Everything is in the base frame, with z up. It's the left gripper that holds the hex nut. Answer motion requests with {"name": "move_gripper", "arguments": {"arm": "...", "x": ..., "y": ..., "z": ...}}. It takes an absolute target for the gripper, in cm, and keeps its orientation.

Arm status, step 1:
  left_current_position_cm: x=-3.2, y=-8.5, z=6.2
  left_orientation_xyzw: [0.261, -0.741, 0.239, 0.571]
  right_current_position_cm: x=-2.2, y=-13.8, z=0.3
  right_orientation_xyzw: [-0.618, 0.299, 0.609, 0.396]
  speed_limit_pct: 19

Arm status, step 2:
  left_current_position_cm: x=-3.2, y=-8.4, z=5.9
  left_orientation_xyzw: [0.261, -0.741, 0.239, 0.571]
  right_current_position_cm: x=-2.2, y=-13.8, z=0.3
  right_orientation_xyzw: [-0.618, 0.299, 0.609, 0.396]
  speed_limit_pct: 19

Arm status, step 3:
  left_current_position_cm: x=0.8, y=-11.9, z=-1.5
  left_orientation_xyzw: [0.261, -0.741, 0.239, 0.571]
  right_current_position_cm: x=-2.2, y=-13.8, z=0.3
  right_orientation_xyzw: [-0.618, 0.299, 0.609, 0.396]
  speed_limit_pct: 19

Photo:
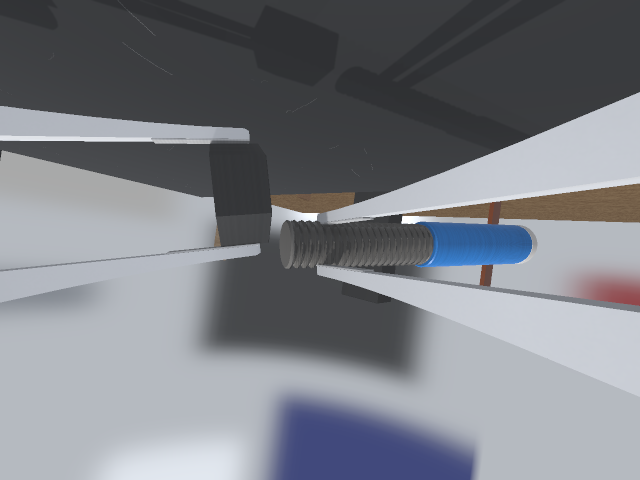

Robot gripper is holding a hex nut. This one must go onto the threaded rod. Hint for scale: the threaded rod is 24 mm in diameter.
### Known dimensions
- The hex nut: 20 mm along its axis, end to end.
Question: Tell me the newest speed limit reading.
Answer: 19%
